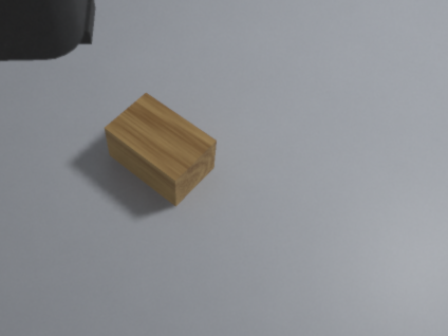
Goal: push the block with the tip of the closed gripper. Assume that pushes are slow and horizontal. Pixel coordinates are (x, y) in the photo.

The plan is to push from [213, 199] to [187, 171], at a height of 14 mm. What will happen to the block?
It slides along with almost no turn.
